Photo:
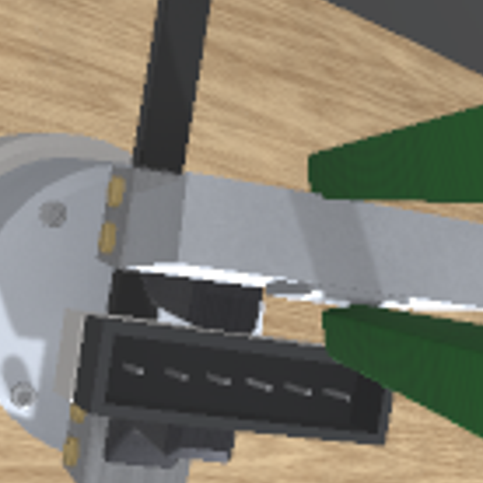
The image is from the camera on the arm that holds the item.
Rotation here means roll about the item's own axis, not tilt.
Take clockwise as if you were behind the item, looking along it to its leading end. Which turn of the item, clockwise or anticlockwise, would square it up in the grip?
anticlockwise
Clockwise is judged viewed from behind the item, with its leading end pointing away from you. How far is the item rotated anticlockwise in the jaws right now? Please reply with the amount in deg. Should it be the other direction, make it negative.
-15
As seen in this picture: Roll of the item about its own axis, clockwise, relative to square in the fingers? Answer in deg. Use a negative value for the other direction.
15
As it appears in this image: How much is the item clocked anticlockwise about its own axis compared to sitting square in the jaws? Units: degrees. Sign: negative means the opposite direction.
-15
